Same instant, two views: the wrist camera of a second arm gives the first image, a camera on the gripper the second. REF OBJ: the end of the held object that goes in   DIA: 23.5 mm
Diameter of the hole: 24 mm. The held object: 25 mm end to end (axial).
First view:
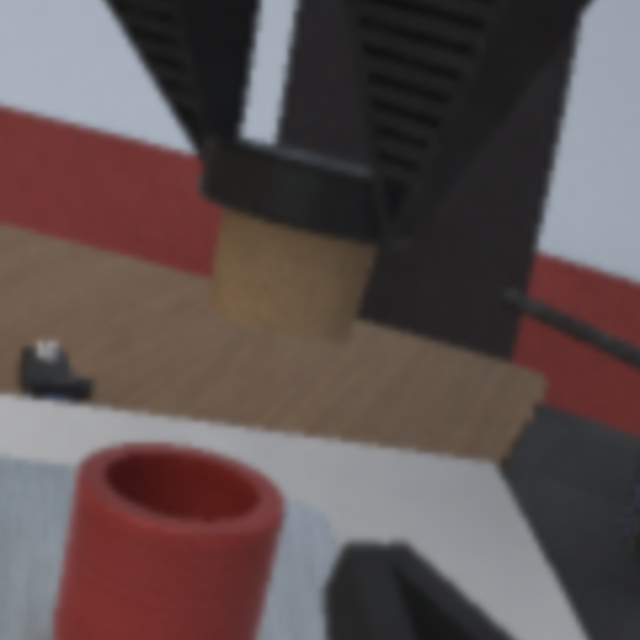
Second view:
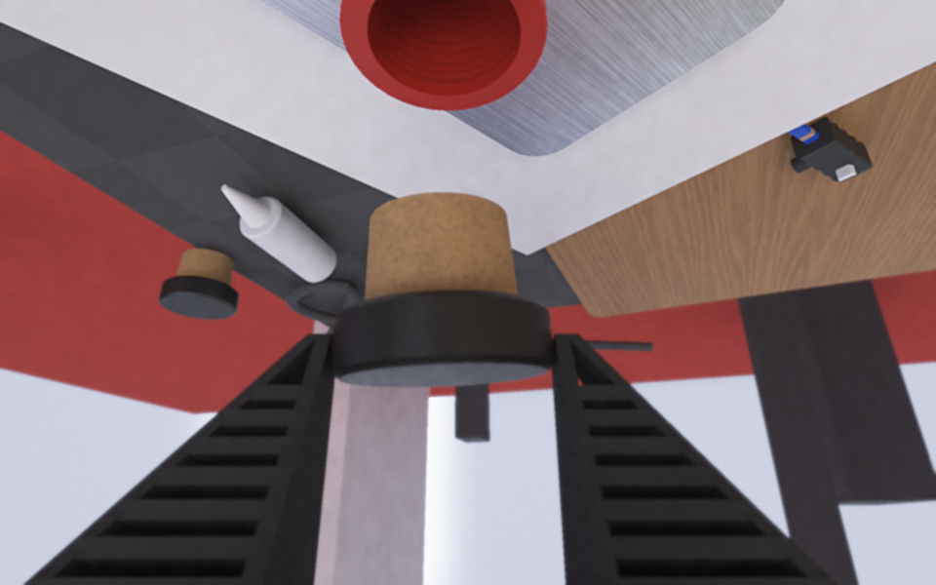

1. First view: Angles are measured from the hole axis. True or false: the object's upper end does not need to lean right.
true
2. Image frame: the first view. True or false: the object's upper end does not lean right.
false
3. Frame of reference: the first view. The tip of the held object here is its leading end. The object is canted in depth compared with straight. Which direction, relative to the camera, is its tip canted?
Toward the camera
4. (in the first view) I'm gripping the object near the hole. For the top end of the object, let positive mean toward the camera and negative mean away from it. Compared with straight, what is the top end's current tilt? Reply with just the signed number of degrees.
-8
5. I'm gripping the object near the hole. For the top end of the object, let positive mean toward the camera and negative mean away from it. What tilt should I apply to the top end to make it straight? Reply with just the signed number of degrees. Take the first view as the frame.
8
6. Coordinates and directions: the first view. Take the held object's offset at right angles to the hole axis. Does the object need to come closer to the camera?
Yes.
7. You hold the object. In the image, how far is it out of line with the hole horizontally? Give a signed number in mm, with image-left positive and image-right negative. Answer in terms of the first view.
-9.7 mm
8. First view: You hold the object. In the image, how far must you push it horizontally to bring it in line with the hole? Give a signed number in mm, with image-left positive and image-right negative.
+9.7 mm
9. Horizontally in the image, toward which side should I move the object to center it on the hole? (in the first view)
The left.
